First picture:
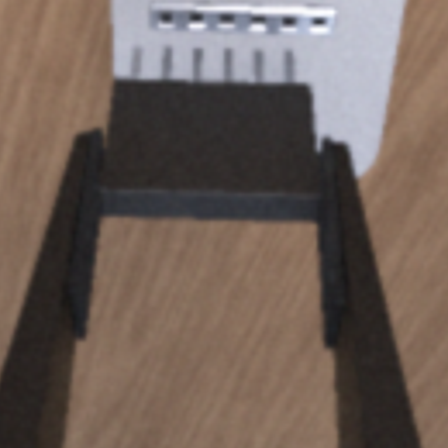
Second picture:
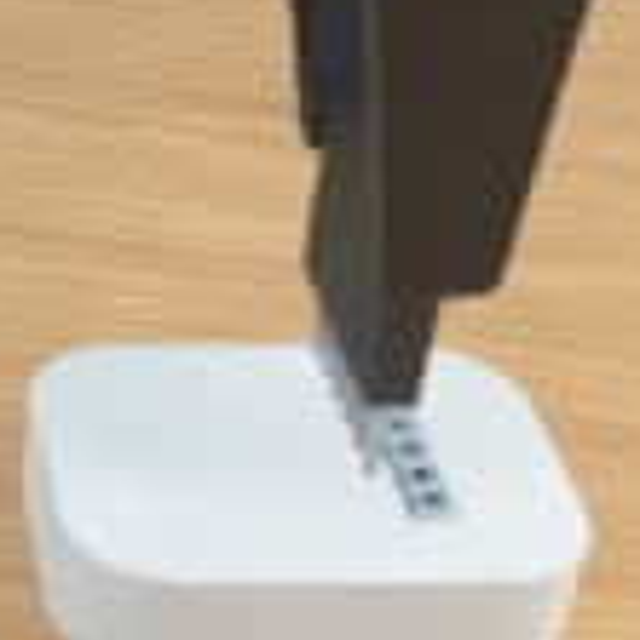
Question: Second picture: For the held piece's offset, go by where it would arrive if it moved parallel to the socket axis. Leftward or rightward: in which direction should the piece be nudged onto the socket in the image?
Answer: Rightward
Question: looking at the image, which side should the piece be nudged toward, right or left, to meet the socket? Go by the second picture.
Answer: right
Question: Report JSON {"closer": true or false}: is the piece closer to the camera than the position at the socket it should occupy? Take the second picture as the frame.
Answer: {"closer": false}
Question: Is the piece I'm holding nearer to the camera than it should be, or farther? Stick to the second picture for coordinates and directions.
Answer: It's farther than it should be.
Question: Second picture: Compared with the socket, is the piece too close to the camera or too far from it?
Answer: Too far
